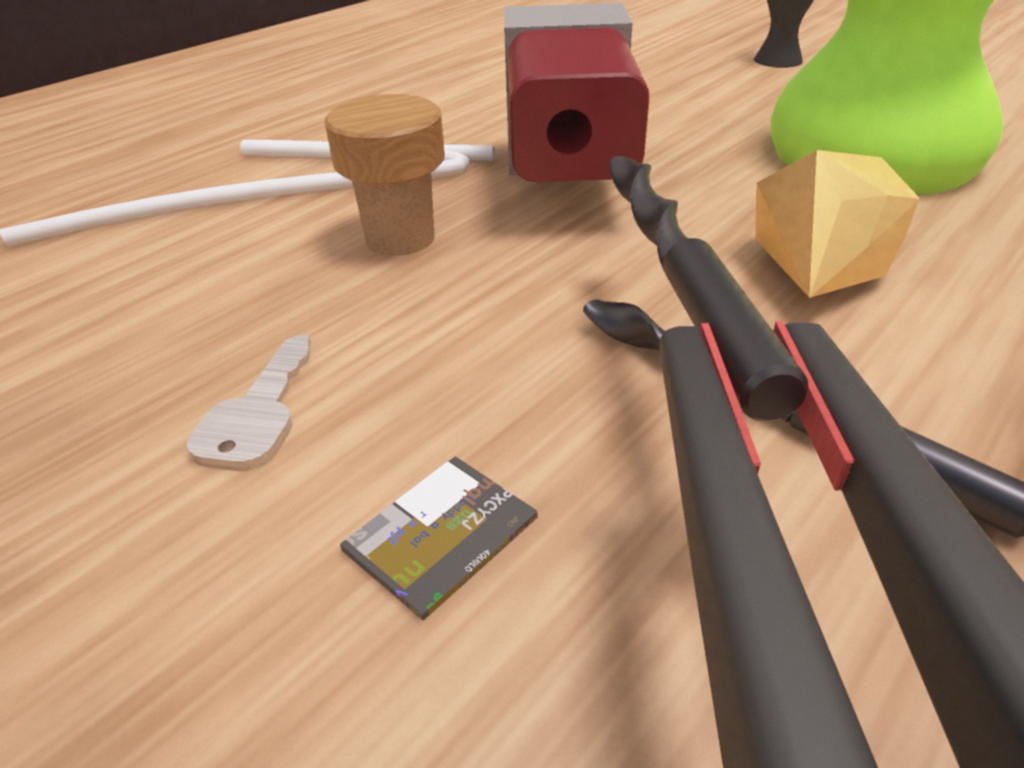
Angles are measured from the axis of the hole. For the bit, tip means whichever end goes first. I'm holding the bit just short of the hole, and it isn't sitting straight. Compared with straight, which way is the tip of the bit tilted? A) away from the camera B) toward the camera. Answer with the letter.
A

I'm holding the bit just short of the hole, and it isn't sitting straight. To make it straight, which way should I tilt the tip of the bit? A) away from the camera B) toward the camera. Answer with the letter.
B

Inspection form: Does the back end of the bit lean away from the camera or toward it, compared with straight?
The back end leans 4° toward the camera.

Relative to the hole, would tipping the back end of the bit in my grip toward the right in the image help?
No

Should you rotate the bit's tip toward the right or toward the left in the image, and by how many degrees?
Toward the right, 5°

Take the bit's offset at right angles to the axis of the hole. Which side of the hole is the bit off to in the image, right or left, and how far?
Right, 13.1 mm

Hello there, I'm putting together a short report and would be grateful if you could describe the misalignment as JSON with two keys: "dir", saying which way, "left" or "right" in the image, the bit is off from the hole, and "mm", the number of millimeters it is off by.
{"dir": "right", "mm": 13.1}
